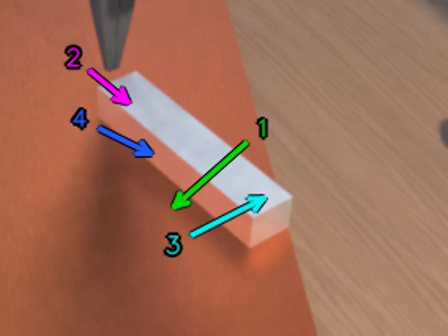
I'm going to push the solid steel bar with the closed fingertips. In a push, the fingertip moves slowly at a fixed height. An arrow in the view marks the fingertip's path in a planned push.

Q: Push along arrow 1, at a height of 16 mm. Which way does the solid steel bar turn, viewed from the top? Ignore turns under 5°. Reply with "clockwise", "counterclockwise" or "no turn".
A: clockwise
